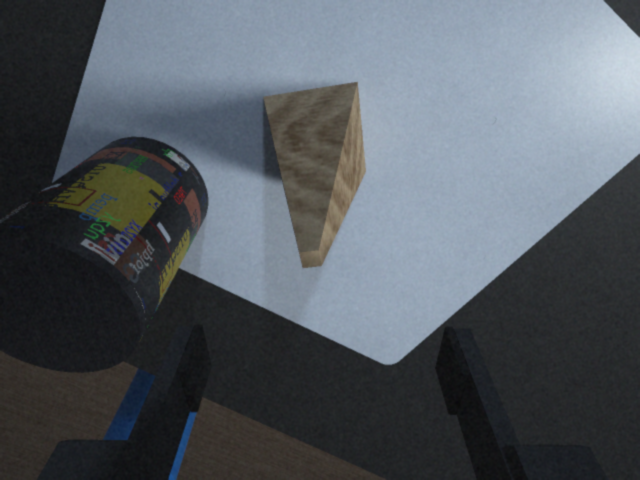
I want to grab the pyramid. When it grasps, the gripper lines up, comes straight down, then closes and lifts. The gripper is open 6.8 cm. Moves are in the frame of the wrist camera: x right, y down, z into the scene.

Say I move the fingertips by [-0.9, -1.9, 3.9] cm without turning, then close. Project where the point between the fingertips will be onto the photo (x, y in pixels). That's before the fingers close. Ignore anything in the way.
[300, 270]

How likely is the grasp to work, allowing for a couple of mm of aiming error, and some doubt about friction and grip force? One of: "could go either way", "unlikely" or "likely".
unlikely
